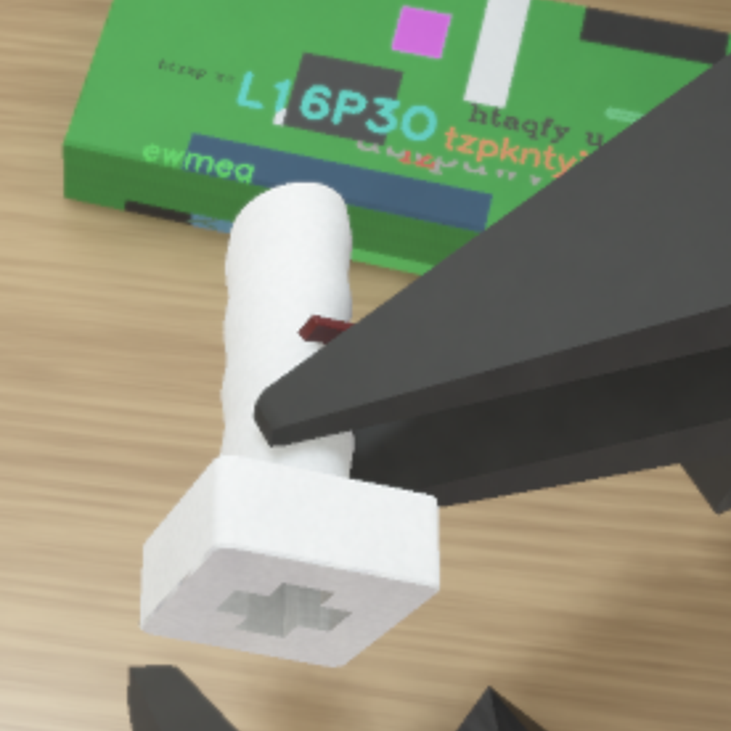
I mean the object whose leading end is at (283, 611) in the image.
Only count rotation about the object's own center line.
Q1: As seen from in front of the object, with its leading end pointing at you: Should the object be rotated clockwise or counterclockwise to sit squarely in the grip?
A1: counterclockwise
